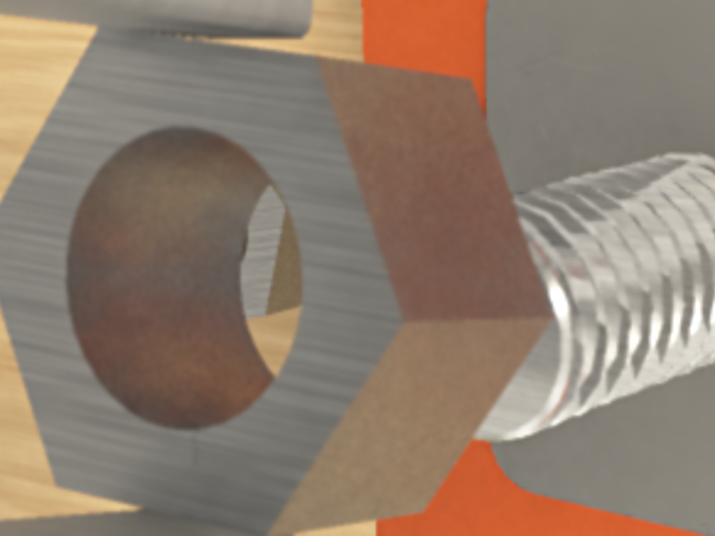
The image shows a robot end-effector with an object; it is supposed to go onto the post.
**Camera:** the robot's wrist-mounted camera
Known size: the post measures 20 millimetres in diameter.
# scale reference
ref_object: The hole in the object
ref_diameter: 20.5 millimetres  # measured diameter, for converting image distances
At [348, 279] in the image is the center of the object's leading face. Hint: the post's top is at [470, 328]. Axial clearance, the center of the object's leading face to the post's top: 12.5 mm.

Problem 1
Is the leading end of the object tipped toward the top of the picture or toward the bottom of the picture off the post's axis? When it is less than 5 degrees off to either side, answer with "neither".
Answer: Down
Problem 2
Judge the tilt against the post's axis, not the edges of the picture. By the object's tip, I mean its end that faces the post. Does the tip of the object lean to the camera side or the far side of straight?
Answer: It leans to the far side, by 7°.
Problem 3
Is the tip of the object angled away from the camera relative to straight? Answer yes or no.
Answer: yes
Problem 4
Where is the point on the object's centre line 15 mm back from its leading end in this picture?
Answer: [202, 278]
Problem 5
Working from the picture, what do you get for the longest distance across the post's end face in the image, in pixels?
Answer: 225 px
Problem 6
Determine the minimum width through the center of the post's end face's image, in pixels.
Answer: 170 px
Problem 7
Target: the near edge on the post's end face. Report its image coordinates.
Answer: [555, 304]
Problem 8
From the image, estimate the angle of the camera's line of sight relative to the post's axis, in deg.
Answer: 42 degrees
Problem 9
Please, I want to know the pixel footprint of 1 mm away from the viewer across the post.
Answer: 9.5
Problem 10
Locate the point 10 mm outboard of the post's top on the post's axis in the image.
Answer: [385, 355]
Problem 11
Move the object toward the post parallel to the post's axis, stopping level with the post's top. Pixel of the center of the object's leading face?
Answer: [458, 250]
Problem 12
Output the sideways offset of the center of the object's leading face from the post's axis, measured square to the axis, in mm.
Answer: 6.4 mm
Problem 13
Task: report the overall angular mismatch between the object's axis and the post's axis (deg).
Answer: 12 degrees
